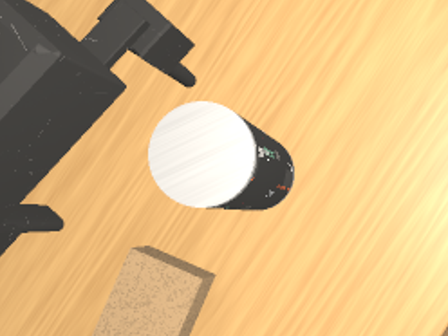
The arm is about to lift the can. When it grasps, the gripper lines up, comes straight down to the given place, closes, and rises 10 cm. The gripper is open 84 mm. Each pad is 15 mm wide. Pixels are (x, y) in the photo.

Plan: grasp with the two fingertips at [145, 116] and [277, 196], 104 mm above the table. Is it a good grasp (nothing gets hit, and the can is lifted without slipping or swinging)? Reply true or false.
true
